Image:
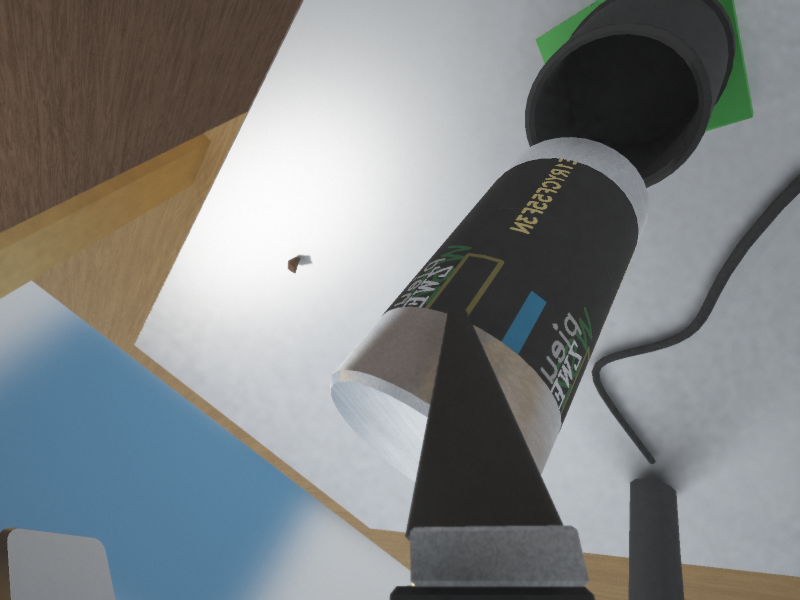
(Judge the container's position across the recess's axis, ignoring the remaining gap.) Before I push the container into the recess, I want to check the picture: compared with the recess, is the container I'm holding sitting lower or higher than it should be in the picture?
lower
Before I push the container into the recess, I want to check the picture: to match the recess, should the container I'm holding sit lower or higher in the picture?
higher
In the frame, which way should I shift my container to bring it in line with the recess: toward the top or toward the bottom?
top
